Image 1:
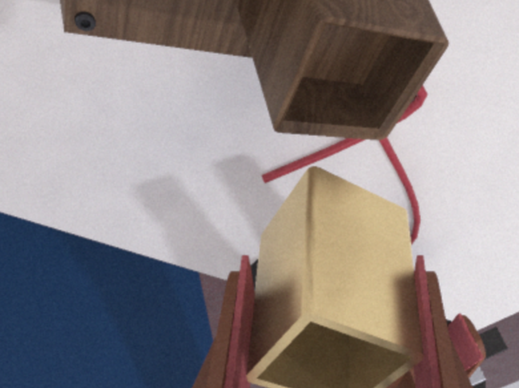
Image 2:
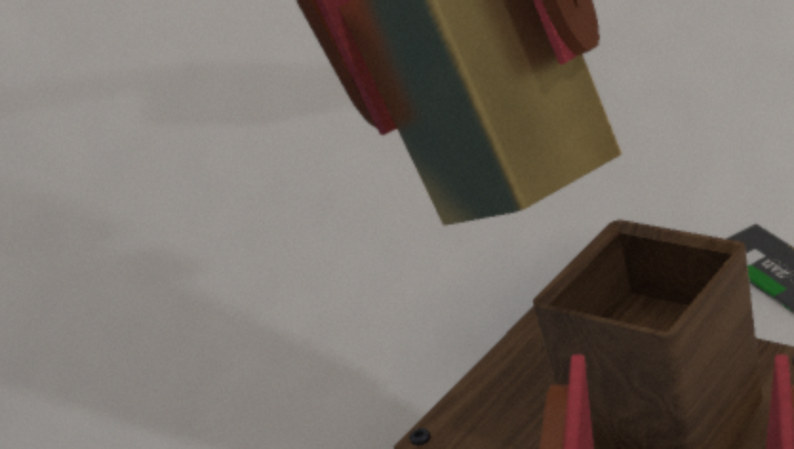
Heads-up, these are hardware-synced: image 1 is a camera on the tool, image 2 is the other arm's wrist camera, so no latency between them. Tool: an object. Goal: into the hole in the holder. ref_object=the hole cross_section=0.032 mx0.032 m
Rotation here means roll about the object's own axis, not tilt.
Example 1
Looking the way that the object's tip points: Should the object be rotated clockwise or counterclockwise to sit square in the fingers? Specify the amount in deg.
31° counterclockwise
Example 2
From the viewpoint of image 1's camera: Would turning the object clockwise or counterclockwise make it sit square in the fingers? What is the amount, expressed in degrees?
31° counterclockwise
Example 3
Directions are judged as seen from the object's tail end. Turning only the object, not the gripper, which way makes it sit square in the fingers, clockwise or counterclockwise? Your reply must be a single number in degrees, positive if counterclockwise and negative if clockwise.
31
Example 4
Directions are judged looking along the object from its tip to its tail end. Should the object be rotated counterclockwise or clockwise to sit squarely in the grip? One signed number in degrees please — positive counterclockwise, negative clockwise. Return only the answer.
-31
